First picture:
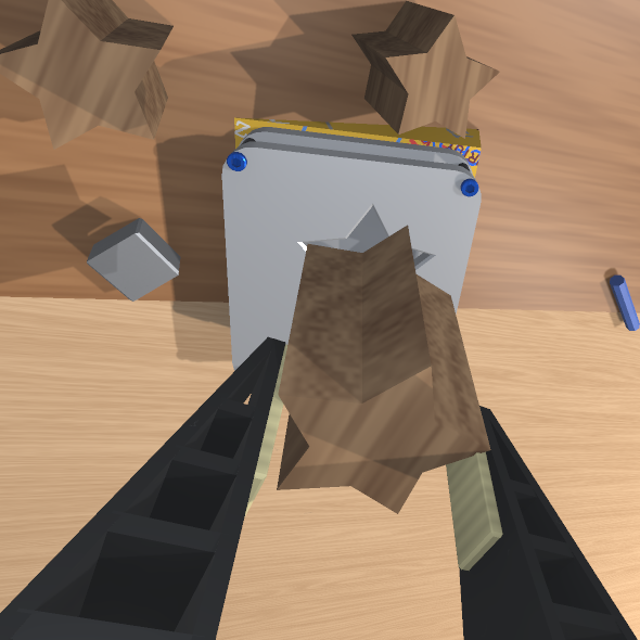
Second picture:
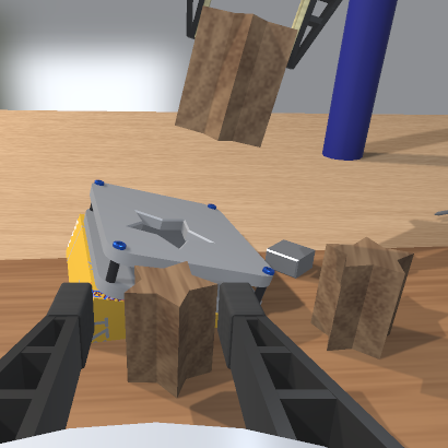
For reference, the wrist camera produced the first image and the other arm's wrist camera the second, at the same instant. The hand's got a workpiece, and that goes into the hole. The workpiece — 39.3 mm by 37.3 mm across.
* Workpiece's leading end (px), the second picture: (217, 134)
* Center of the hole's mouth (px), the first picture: (365, 267)
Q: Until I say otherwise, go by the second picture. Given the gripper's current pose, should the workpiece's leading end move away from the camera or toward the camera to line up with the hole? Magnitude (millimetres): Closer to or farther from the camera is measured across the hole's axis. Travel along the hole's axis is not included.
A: Away, 28.8 mm
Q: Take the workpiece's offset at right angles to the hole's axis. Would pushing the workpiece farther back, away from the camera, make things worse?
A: No
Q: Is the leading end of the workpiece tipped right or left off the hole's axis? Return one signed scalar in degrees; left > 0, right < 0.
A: -2
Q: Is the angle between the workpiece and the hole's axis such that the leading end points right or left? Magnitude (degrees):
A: Right, 2°
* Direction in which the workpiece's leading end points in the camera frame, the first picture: [-0.09, -0.51, 0.85]
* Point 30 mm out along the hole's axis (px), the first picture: (362, 314)
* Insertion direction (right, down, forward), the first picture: [-0.06, -0.49, 0.87]
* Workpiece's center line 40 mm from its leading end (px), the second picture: (244, 37)
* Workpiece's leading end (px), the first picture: (372, 290)
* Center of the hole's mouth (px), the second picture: (168, 228)
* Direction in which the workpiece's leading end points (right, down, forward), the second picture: [-0.23, 0.88, 0.43]
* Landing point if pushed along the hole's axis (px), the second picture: (179, 251)
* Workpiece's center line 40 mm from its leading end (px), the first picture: (375, 415)
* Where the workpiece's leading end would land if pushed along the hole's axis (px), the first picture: (376, 196)
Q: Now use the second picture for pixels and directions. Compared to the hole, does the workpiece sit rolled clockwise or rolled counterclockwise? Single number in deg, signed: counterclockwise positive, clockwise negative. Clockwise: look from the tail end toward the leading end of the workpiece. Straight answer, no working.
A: -19
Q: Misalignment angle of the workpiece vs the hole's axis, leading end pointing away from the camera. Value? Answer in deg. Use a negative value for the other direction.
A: 0
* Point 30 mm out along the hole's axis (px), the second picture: (183, 177)
